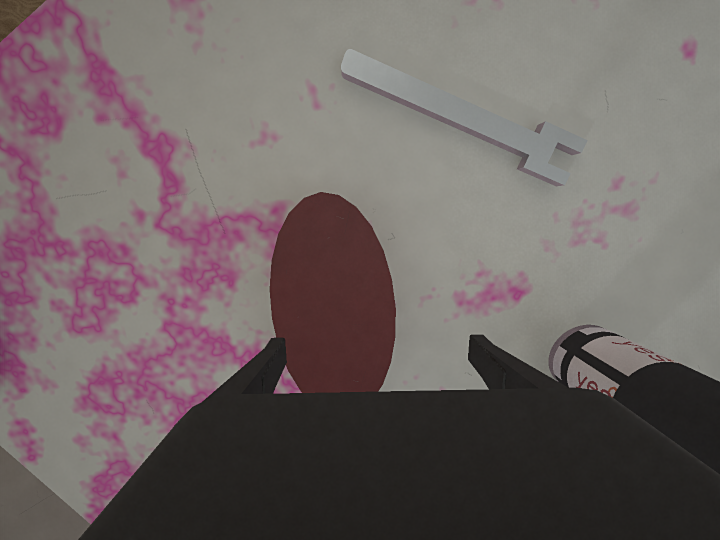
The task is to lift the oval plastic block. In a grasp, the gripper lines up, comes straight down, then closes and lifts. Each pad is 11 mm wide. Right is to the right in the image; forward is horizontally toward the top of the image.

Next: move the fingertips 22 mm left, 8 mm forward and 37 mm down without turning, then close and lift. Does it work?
Yes
